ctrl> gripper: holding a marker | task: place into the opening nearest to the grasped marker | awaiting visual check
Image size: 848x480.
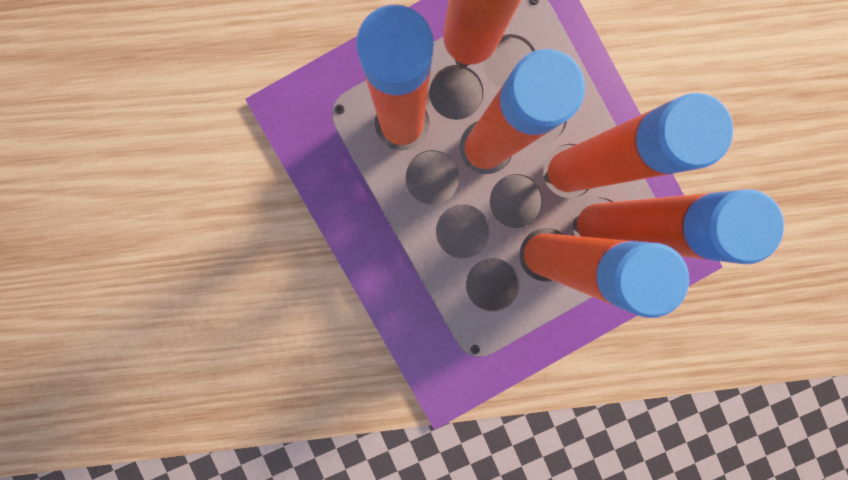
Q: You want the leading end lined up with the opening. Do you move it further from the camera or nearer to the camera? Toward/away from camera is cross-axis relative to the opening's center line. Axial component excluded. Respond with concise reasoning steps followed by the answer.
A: Leading end at (460, 67), opening at (456, 92)
Gap along the axis ≈ 8.3 mm
Pushed straight in, it lands at (458, 73)
Its miss has a component of 18.0 px further from the camera
Scale that way ≈ 2.38 px/mm
Offset = 18.0 / 2.38 = 7.6 mm
Answer: nearer
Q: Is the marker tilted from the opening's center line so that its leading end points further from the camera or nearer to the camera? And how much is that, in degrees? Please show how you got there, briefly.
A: If it were straight, the marker would be seen about 19° from end-on
It's seen about 16° from end-on
Its tail end leans 19 - 16 = 3° nearer to the camera, so its leading end points further from the camera
Answer: 3° further
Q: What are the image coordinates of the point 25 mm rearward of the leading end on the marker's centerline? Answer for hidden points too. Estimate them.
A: (466, 48)
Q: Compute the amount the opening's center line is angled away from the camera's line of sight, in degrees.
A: 16
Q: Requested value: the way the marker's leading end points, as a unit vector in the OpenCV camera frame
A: [-0.01, -0.08, 1.00]
